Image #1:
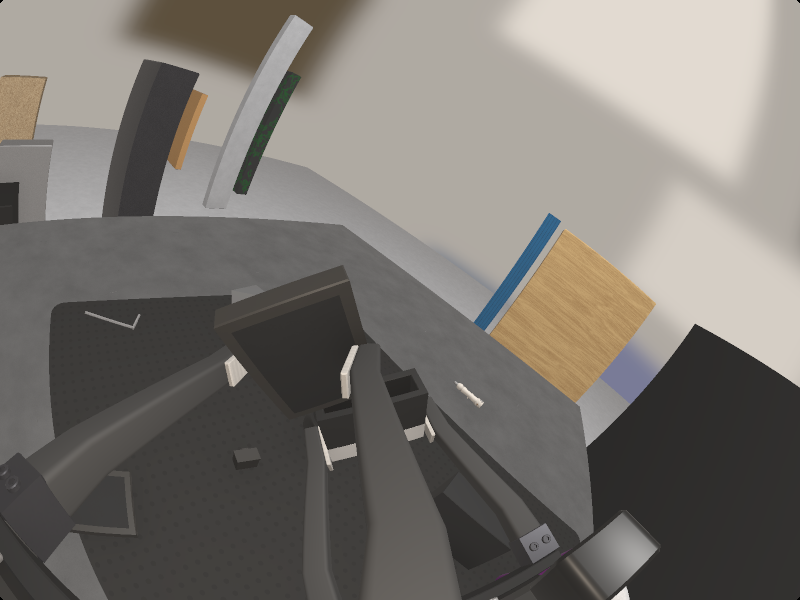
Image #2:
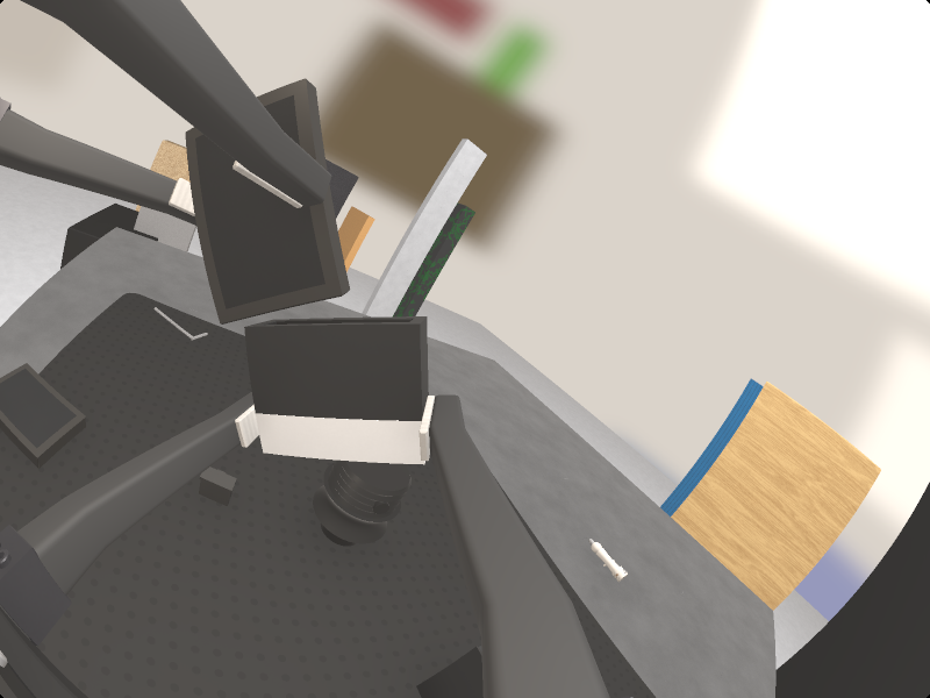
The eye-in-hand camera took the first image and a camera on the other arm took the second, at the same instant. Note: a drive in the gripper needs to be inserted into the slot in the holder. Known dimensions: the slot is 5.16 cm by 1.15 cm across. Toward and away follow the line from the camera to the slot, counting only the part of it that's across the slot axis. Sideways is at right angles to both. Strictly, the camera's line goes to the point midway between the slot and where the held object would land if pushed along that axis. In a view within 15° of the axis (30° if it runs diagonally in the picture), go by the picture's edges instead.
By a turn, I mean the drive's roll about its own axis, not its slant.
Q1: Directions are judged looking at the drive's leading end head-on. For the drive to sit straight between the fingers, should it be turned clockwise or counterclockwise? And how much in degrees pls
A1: counterclockwise, 23°
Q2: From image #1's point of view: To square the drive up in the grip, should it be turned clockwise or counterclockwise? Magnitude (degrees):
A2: clockwise, 23°
